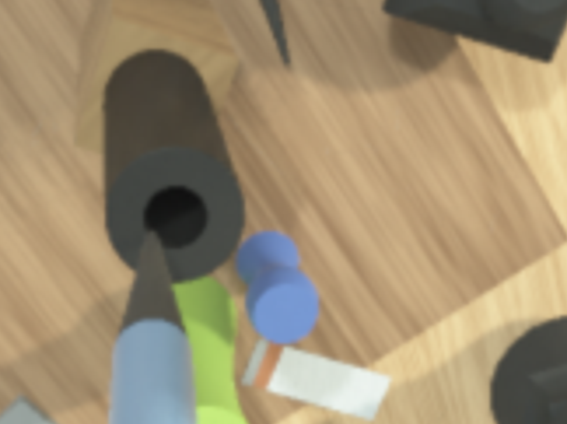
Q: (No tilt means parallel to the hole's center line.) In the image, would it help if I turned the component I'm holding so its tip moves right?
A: No
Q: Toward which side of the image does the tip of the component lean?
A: Right
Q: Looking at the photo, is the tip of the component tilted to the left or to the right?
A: To the right.
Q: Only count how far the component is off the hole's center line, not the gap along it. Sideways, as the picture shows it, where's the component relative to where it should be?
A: Too far left
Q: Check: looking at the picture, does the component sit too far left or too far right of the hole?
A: Too far left
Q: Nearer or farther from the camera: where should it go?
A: nearer
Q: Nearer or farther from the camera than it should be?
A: farther
